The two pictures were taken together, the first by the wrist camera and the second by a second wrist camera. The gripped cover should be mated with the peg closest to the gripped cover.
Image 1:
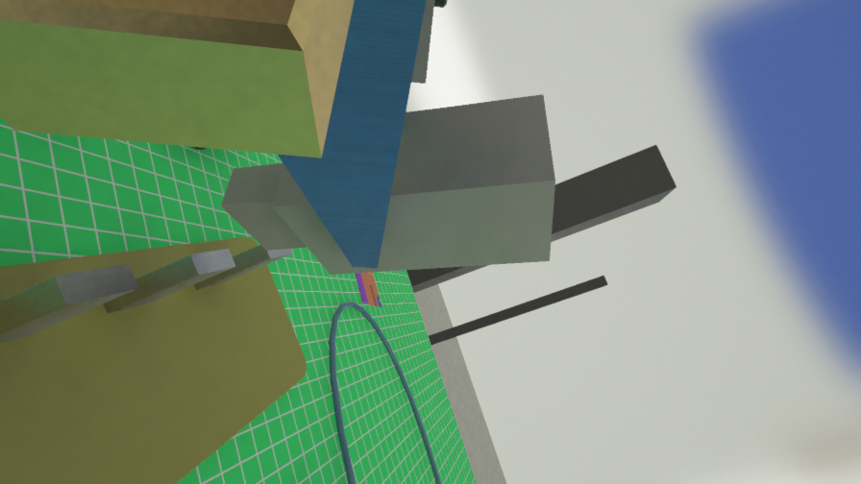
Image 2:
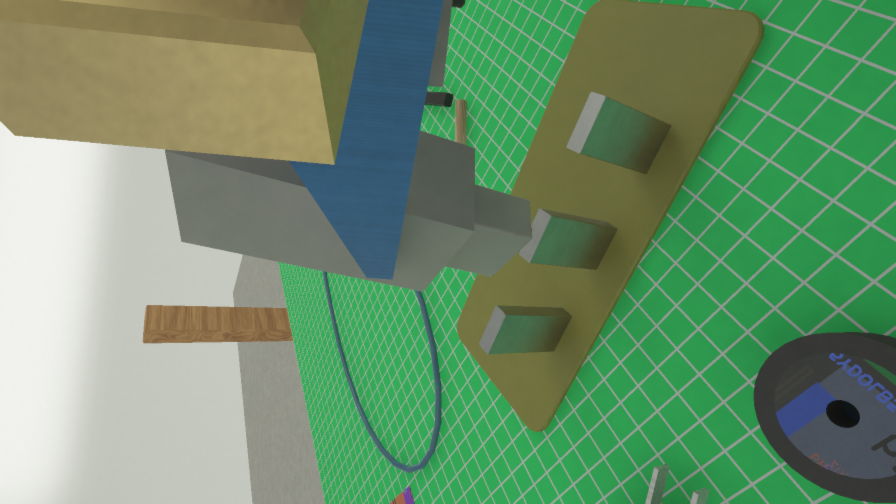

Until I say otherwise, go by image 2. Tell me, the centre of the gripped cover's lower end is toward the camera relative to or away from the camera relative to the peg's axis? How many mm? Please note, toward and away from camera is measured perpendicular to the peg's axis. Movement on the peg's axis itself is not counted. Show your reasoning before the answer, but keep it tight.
Image 2: leading end at (509, 240), peg at (534, 235)
Image 1: leading end at (250, 211), peg at (214, 260)
Let g be the gap along the axis, d the offset away from image 2's camera, and s the offset downward in image 2
s ≈ 2.7 mm
In image 2 it looks 7.2 mm out along the axis: 0.72 g + 0.7 d - 0.01 s = 7.2
In image 1 it looks -9.5 mm across the axis (down is positive): 0.97 d - 0.22 s = -9.5
Solving: g = 19.0 mm, d = -9.2 mm
Answer: 9.2 mm toward
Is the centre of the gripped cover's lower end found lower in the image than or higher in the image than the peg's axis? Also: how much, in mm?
2.7 mm lower
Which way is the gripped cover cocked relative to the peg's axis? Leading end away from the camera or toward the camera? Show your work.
If it were straight, the gripped cover would be seen about 49° from end-on
It's seen about 65° from end-on
Its tail end leans 65 - 49 = 16° away from the camera, so its leading end points toward the camera
Answer: toward
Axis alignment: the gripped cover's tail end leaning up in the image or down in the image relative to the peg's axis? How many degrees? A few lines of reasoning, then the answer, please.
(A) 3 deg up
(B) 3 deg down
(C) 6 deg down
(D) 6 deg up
Leading end at (509, 240)
50 mm back along its center line: (349, 198)
If it were straight, that would be at (358, 219)
The difference has a component of 19.4 px up in the image
At about 3.82 px/mm, that's 19.4 / 3.82 = 5.1 mm
Its tail end leans asin(5.1 / 50) = 6° that way, so its leading end points down in the image
Answer: D
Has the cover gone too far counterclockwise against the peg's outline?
No
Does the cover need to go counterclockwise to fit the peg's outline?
Yes
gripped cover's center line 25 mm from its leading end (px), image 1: (326, 204)
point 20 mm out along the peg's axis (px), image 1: (266, 238)
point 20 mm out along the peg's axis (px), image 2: (489, 228)
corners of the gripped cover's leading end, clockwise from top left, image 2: (530, 198), (533, 239), (491, 278), (490, 241)
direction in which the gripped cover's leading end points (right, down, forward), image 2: [0.93, 0.22, 0.31]
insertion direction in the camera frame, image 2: [0.83, 0.09, 0.56]
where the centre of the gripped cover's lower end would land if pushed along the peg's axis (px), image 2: (552, 246)
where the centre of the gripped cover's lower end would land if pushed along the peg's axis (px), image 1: (201, 233)
